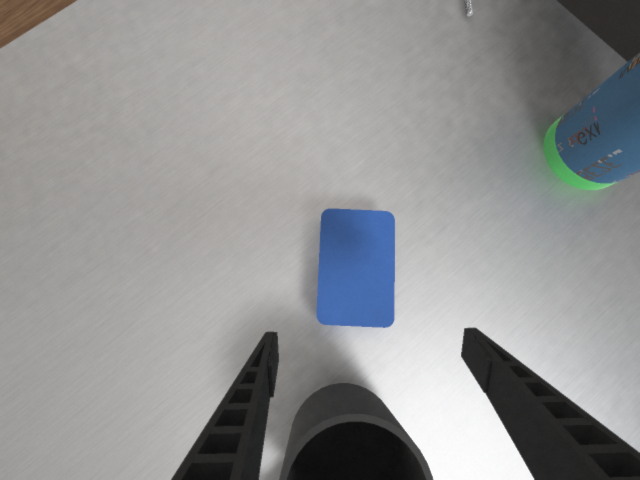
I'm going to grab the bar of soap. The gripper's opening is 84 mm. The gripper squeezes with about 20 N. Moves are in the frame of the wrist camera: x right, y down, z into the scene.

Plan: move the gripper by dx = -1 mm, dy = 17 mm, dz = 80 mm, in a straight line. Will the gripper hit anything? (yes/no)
no

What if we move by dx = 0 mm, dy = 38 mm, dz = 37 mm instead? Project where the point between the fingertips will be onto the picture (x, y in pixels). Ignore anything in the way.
(361, 393)

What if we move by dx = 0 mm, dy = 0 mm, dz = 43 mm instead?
(360, 322)

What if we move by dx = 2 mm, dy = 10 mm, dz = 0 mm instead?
(373, 364)

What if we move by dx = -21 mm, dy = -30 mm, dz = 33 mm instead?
(323, 272)

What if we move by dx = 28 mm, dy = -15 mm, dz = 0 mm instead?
(432, 311)

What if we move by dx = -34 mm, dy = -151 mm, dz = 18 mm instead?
(298, 34)

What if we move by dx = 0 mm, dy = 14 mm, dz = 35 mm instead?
(361, 351)

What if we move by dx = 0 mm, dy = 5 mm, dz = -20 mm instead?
(377, 370)
